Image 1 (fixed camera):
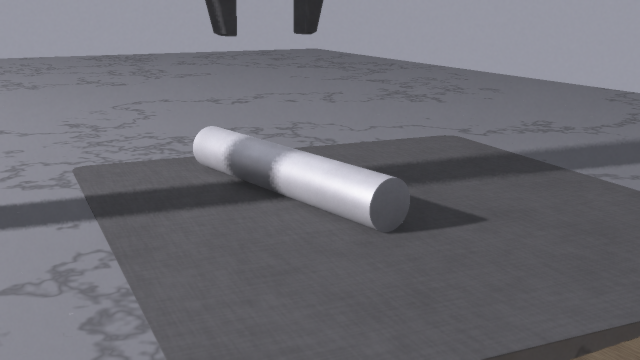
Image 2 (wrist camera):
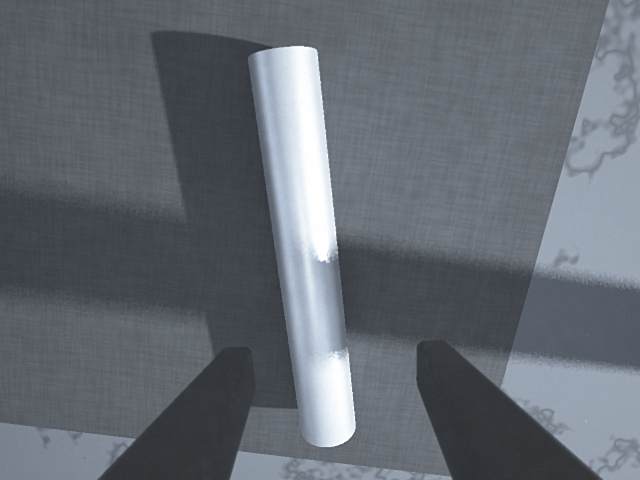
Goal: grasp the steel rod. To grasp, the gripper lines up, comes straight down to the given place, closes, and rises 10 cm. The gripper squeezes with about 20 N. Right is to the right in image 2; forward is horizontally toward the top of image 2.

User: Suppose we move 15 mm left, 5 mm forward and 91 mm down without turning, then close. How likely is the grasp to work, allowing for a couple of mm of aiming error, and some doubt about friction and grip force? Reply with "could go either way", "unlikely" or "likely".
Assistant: likely

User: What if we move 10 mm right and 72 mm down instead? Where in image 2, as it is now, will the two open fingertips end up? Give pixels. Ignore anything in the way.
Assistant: [301, 283] and [404, 279]

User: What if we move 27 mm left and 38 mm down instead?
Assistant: [201, 313] and [324, 308]

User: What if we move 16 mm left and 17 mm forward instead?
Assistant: [196, 317] and [364, 311]

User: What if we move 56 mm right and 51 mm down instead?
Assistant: [409, 301] and [525, 296]
